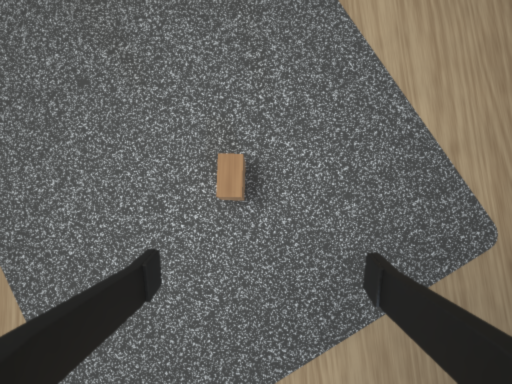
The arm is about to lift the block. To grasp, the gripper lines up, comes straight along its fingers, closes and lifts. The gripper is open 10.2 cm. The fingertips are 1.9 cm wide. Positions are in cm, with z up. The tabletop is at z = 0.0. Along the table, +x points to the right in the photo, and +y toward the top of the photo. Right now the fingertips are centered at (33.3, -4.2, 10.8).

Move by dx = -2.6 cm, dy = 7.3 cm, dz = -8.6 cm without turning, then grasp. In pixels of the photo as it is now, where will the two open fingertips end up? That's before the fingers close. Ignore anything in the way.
(171, 162) and (291, 163)

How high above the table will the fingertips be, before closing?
2.3 cm

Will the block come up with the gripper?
Yes
